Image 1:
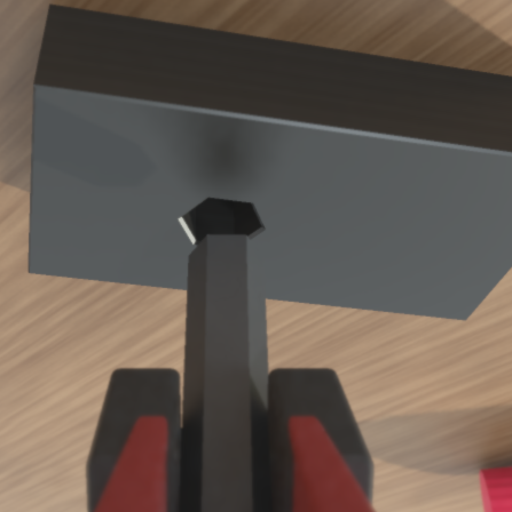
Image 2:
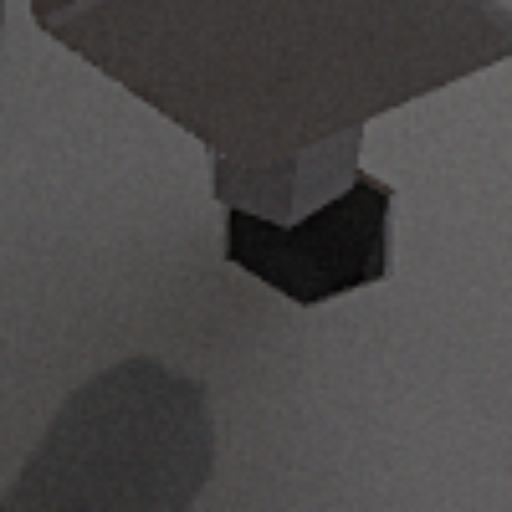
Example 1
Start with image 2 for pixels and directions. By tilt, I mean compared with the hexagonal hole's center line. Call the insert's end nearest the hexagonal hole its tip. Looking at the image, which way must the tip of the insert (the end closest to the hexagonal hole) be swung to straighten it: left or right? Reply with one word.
left

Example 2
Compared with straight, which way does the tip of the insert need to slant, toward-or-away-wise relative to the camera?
Toward the camera

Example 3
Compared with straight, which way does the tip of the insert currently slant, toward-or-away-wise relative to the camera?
Away from the camera

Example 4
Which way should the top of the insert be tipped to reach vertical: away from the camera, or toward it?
away

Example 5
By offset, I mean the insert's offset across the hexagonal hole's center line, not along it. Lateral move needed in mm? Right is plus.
3.1 mm

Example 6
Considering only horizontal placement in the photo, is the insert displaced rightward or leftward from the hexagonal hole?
It's displaced leftward.

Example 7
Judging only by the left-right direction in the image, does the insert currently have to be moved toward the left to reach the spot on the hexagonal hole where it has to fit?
No

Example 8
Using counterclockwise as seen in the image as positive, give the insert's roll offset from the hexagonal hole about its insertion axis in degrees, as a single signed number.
11

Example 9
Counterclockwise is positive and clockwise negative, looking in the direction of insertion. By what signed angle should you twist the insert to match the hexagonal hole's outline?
-11°

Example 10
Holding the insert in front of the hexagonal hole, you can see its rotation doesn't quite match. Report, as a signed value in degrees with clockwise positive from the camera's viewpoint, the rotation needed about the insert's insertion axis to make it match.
+11 degrees
